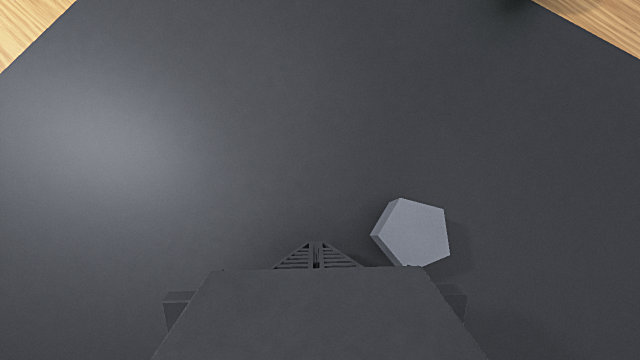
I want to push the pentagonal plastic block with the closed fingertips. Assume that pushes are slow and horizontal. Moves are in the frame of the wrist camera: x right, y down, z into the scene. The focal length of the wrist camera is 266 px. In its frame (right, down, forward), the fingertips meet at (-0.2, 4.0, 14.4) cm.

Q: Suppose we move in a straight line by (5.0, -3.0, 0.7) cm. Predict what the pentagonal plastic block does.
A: It slides, and turns clockwise by about 50° (seen from above).

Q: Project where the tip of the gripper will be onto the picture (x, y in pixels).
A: (404, 197)

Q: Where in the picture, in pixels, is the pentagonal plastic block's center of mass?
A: (408, 233)

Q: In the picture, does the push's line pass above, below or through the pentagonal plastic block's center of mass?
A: Above it

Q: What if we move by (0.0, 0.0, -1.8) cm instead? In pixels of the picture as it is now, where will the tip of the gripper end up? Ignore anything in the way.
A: (315, 264)

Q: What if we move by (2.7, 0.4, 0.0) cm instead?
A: (366, 262)
